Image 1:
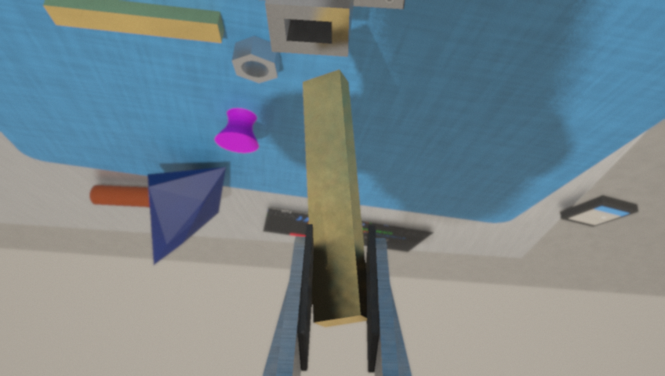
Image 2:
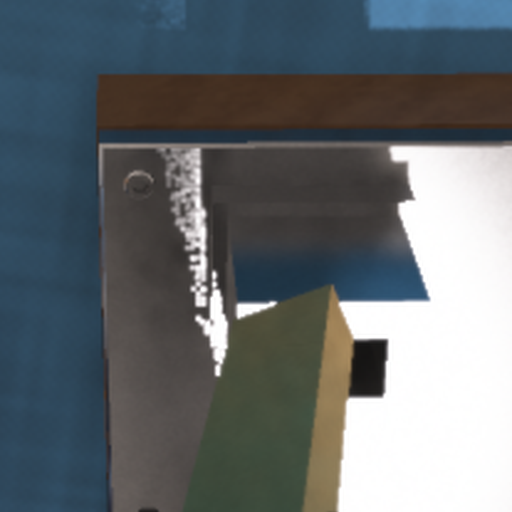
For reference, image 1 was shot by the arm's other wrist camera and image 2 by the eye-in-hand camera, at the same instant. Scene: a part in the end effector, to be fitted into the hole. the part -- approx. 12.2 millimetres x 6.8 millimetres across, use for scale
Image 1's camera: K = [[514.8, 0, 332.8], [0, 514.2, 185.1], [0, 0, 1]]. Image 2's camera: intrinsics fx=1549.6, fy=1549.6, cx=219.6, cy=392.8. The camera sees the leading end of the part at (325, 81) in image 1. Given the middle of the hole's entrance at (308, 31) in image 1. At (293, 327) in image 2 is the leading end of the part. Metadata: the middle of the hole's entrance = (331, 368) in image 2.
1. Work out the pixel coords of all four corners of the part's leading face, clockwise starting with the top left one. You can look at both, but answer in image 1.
(302, 81), (339, 69), (348, 81), (312, 93)
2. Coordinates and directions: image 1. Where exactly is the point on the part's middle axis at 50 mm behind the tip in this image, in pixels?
(336, 236)
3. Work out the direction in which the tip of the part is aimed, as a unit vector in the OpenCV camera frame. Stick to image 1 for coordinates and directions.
[-0.06, -0.89, 0.45]
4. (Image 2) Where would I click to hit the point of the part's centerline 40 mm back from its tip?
(263, 497)
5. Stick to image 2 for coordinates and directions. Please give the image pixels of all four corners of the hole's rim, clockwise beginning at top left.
(276, 339), (389, 338), (385, 398), (274, 399)
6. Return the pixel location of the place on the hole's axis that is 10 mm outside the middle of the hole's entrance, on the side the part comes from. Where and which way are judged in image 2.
(340, 410)
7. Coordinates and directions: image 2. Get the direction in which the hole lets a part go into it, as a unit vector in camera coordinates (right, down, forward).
[-0.04, -0.50, 0.86]
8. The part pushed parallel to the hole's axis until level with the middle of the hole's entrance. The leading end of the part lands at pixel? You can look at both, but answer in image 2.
(287, 291)
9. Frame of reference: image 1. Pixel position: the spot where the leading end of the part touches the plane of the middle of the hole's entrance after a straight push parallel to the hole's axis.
(328, 59)
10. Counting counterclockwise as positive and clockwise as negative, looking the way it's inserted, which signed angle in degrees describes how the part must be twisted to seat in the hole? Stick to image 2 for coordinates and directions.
-24°
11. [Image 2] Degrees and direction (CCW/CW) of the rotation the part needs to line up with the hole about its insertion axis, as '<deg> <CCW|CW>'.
24 CW
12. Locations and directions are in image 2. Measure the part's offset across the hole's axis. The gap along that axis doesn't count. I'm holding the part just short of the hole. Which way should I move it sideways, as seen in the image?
Right.
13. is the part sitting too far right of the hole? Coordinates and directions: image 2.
no
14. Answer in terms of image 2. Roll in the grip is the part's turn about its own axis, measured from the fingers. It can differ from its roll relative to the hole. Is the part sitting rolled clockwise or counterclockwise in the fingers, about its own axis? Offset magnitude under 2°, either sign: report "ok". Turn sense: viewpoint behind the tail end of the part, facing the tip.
counterclockwise
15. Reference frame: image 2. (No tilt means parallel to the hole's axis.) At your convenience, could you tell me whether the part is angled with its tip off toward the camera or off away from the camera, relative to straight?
Away
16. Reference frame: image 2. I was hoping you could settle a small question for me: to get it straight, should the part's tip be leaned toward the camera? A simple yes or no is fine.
Yes
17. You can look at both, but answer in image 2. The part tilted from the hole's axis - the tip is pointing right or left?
right
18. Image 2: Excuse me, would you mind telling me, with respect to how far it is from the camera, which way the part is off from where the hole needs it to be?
Too near the camera
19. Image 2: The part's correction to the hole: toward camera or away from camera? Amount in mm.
Away from camera, 11.8 mm.
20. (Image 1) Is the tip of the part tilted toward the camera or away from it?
toward
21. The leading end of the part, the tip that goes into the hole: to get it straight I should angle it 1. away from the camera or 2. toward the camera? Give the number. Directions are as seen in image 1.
1
